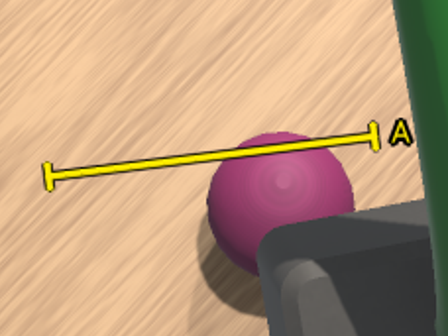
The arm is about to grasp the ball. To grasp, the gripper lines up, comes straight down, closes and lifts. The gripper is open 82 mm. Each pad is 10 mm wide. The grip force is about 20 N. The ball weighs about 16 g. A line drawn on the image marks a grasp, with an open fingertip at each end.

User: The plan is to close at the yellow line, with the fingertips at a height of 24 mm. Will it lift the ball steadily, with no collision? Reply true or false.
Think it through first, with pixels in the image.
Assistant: Open fingertips: [48, 176] and [374, 136]
Way in: clear.
The fingers overlap it by 11 mm from their tips.
They meet a corner or a slope.
That's too steep for friction to hold.
Answer: false
